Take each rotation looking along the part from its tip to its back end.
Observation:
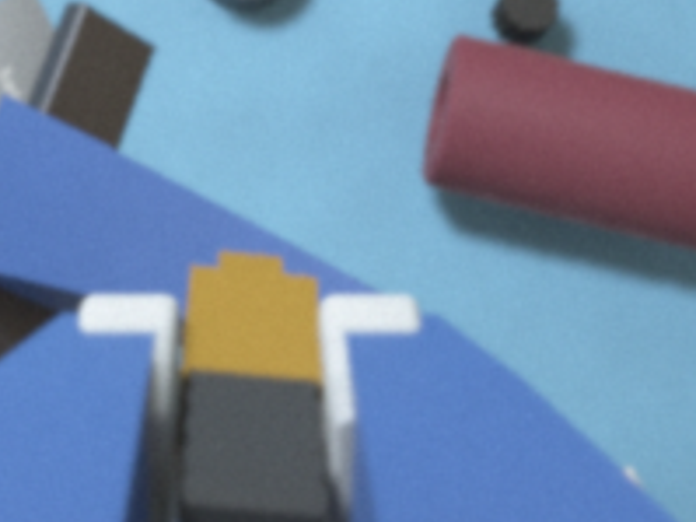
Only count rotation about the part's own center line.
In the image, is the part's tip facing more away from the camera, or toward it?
away
